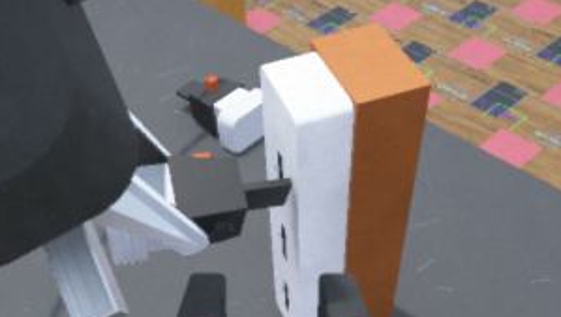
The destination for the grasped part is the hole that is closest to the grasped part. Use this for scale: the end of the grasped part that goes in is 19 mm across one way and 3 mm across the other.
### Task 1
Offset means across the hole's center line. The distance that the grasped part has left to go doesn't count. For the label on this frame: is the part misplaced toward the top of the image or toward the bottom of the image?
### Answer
Bottom
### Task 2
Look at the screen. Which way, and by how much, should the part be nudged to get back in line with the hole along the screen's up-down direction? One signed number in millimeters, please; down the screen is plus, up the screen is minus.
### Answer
-7.5 mm
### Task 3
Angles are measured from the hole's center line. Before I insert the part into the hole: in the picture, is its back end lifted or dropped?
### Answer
Lifted
